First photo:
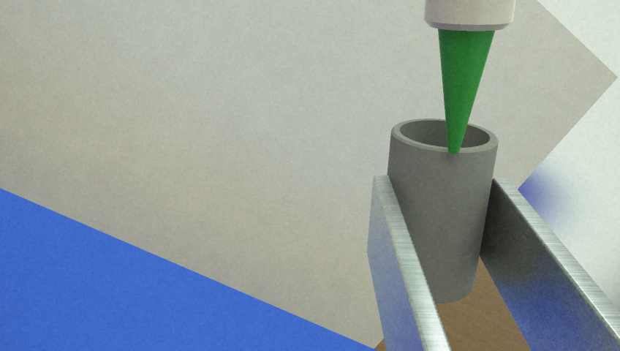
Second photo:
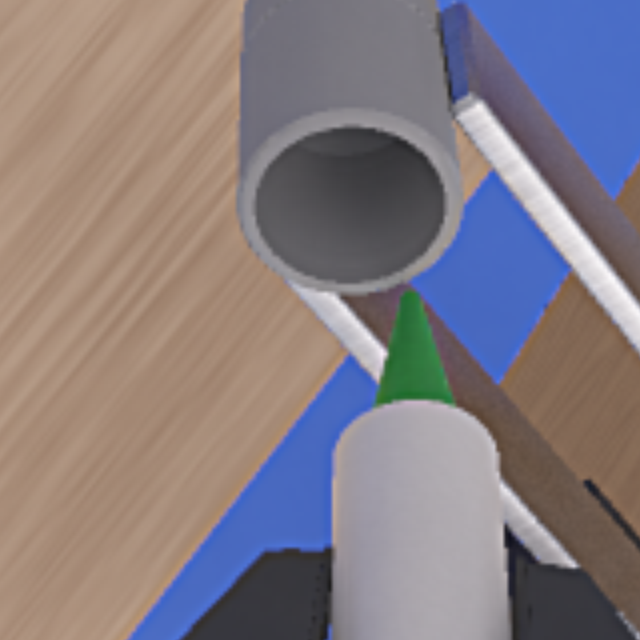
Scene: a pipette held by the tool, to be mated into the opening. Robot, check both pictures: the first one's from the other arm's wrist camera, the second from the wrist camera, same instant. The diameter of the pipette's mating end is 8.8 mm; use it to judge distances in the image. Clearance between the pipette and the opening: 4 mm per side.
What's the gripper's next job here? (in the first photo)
Shift the pipette 11.1 mm farther from the camera. Then push it straight in.
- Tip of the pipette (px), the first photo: (453, 152)
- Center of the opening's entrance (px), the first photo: (444, 132)
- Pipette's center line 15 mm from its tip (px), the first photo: (462, 63)
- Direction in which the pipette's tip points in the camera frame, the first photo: [0.00, 0.93, 0.37]
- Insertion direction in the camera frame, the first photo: [-0.03, 0.92, 0.38]
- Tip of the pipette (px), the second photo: (410, 298)
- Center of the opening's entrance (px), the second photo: (350, 207)
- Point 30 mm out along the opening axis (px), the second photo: (361, 438)
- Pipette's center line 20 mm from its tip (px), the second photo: (414, 448)
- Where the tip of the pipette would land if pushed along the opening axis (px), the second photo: (410, 296)
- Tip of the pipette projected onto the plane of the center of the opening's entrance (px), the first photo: (453, 153)
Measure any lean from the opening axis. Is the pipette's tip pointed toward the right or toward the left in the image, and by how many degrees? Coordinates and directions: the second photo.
Toward the right, 2°
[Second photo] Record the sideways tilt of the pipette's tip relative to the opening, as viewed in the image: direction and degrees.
Right, 2°
